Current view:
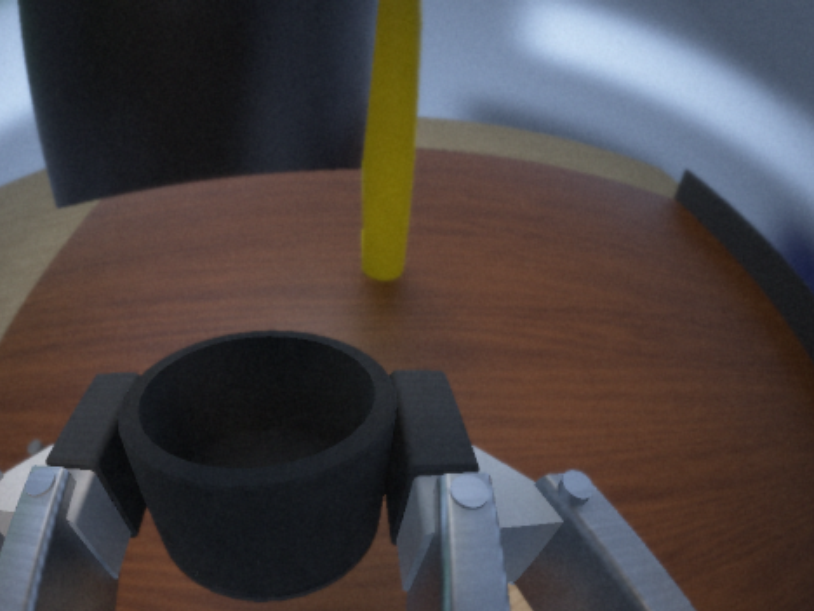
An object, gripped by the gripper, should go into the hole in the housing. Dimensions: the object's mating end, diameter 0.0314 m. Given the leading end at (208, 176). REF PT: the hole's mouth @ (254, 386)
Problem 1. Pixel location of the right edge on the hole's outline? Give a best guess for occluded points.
(368, 373)
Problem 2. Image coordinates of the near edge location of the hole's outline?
(268, 466)
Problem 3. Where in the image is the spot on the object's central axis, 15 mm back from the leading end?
(199, 43)
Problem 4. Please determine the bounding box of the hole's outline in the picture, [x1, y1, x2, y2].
[138, 336, 374, 467]
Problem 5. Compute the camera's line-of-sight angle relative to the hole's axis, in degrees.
58.8 degrees
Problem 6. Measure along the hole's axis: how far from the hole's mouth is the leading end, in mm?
29 mm
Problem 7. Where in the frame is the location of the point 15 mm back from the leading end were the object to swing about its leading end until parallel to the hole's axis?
(203, 43)
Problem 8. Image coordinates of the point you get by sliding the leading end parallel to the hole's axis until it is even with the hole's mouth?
(232, 410)
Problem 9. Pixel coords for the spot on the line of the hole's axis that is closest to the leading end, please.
(239, 172)
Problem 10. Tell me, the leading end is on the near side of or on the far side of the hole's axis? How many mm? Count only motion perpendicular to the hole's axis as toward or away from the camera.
near side, 6 mm
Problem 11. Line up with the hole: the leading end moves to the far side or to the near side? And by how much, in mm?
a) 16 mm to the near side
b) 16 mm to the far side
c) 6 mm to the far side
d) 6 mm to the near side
c
